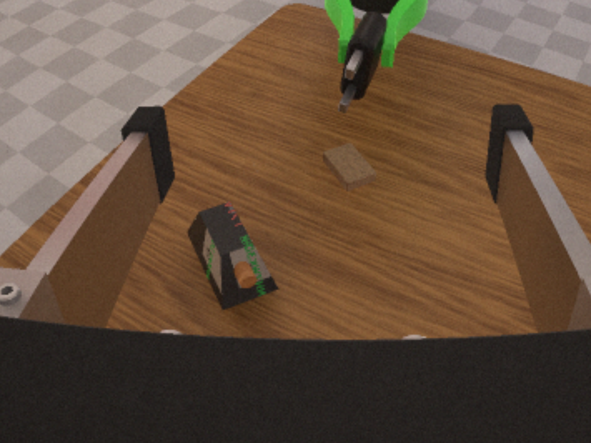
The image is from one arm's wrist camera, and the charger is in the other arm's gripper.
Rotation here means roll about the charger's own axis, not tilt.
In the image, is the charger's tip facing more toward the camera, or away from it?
toward
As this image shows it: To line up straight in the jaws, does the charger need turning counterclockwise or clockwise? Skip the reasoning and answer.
counterclockwise
